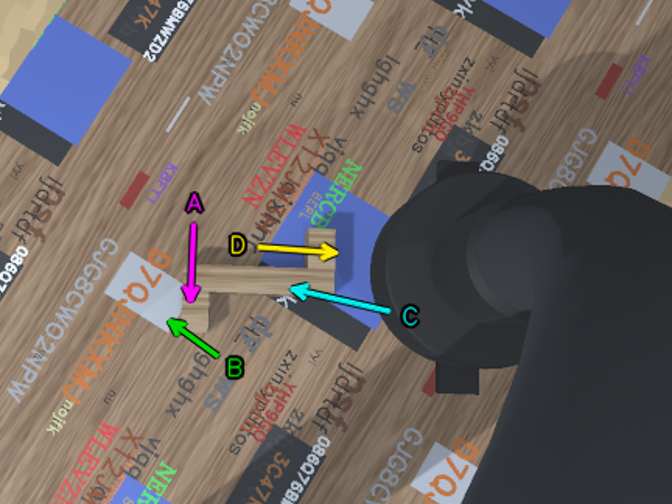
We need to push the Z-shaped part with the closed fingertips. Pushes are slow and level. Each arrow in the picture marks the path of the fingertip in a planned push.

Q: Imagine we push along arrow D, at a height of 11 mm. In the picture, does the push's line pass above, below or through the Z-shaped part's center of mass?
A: Above it

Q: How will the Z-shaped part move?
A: It slides, and turns clockwise by about 5° (seen from above).
